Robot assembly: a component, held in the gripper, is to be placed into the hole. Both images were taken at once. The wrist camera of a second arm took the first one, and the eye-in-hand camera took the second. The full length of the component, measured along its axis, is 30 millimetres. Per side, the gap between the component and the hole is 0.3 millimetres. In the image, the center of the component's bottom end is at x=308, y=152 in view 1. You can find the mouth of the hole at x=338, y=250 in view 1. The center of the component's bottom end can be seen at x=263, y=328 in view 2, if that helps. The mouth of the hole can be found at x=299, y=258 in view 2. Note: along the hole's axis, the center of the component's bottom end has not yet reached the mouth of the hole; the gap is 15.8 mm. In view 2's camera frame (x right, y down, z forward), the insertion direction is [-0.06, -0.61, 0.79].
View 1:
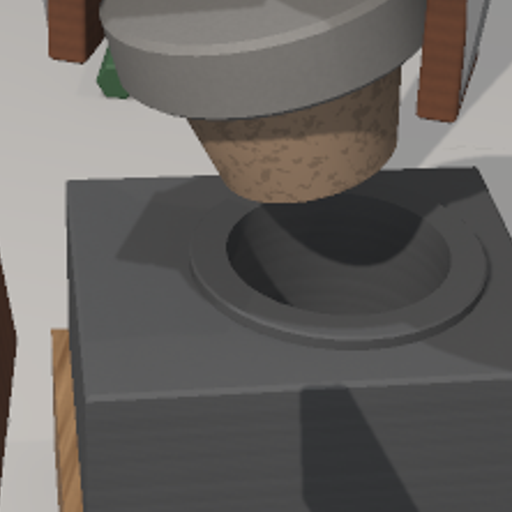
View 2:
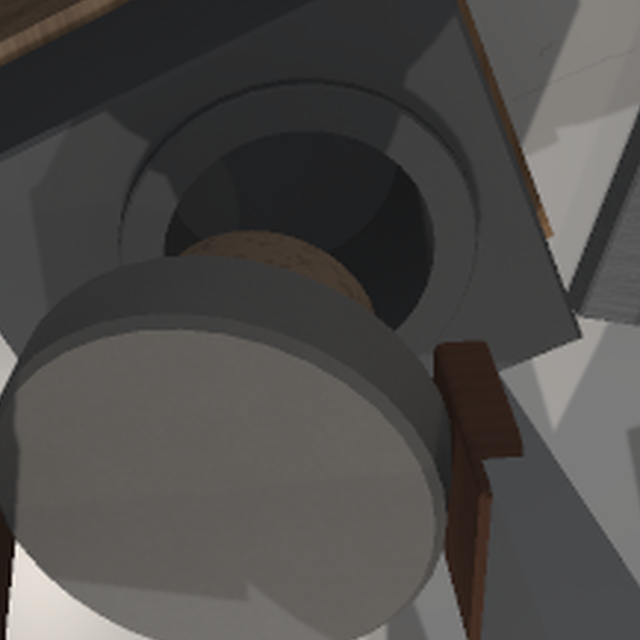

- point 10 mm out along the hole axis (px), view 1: x=343, y=193
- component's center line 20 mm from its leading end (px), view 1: x=279, y=31
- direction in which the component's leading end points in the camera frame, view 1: [0.21, 0.81, 0.55]
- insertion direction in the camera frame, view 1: [-0.06, 0.84, 0.54]
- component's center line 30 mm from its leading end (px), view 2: x=209, y=508
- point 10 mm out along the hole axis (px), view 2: x=307, y=300
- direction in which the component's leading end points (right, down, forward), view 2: [0.19, -0.66, 0.72]
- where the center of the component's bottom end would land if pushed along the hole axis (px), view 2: x=254, y=261
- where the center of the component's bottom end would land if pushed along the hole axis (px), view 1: x=302, y=243
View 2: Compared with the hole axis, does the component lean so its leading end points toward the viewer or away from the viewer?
toward
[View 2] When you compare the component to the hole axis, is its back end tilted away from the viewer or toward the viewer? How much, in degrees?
away, 3°
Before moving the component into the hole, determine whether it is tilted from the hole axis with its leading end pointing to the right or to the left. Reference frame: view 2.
right
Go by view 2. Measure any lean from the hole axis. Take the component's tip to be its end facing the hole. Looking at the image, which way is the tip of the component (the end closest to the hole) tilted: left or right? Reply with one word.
right
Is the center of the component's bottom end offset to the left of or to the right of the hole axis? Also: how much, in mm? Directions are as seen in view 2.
left, 5.5 mm
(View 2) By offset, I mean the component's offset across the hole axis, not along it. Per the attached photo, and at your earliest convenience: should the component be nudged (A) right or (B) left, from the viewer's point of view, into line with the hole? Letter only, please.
A
